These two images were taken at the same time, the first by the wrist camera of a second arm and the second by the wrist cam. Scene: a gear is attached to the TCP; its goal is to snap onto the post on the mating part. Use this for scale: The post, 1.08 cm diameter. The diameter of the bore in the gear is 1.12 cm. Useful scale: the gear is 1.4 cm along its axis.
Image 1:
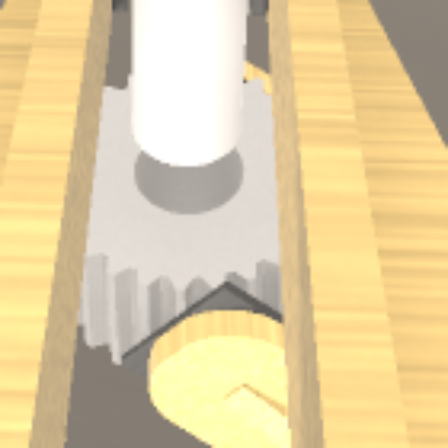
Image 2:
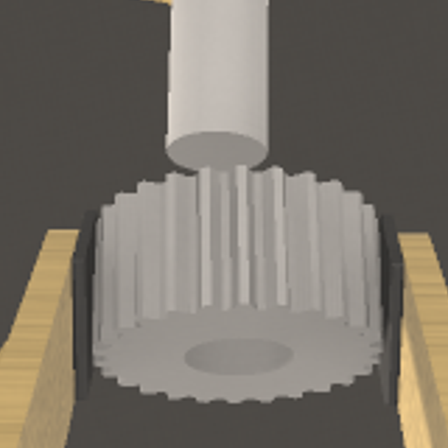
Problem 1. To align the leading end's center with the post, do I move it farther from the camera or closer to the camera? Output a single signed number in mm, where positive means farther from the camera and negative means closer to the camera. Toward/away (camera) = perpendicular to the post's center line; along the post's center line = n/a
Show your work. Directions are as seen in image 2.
Image 2: leading end at [236, 227], post at [216, 152]
Image 1: leading end at [189, 170], post at [186, 125]
Let g be the gap along the axis, d the offset away from image 2's camera, and s the offset to the right in image 2
s ≈ 2.2 mm
In image 2 it looks 7.8 mm out along the axis: 0.91 g + 0.41 d = 7.8
In image 1 it looks 0.4 mm across the axis (right is positive): -1.0 d - 0.06 s = 0.4
Solving: g = 8.8 mm, d = -0.5 mm
=> 0.5

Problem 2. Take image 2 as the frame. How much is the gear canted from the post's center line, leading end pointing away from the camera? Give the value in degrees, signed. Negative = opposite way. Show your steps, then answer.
Leading end at [236, 227]
10 mm back along its center line: [238, 317]
If it were straight, that would be at [234, 318]
The difference has a component of 1.2 px closer to the camera
At about 3.18 px/mm, that's 1.2 / 3.18 = 0.4 mm
Its back end leans asin(0.4 / 10) = 2° that way, so its leading end points farther from the camera
=> 2
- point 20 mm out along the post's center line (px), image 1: [182, 261]
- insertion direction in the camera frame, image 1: [0.02, -0.82, -0.57]
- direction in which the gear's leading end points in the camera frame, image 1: [-0.01, -0.80, -0.60]
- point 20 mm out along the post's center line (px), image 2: [213, 330]
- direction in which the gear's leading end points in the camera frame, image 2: [-0.02, -0.89, 0.45]
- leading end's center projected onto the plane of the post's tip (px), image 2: [237, 150]
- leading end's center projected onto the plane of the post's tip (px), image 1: [190, 109]

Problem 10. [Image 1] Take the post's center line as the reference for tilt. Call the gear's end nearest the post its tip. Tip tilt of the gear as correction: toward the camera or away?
As correction, the tip should be tilted 2° away from the camera.

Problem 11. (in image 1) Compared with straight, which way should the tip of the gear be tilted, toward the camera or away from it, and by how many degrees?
Away from the camera, 2°

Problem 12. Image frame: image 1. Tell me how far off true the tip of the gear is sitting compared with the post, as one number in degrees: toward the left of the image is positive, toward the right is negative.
2°

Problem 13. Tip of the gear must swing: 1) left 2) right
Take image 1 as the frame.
2
